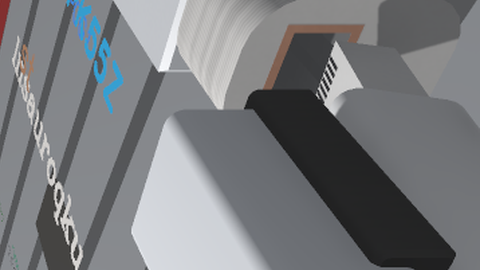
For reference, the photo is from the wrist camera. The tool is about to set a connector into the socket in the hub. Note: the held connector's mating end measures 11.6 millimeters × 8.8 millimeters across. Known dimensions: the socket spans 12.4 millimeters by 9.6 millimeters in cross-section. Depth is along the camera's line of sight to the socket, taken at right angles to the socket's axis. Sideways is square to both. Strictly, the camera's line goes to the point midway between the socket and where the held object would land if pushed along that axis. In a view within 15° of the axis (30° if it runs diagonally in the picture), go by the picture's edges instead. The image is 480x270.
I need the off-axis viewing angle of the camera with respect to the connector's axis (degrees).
30°

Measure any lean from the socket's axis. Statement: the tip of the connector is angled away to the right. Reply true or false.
true

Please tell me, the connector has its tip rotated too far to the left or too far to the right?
Too far to the right.

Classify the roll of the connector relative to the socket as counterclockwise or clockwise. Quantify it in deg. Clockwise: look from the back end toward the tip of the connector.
0°

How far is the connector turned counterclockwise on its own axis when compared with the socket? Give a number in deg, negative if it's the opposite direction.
0

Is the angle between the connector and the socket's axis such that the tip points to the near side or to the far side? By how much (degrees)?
Far side, 17°

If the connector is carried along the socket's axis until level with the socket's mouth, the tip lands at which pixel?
(335, 69)

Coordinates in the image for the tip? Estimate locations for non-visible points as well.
(349, 83)

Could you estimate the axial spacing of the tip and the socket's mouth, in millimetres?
3.3 mm
